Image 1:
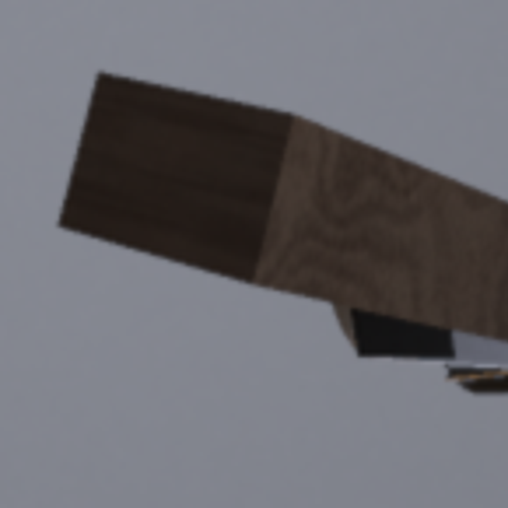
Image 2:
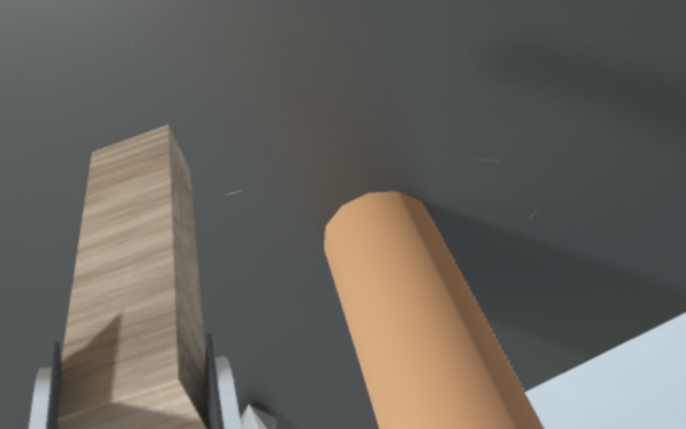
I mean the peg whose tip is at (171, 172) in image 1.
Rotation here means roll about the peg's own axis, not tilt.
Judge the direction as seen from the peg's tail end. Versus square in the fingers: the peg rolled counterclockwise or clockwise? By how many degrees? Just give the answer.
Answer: counterclockwise, 22 degrees
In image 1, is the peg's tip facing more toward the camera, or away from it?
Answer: toward
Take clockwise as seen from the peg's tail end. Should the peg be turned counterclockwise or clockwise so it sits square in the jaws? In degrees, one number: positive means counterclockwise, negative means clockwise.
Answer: -22
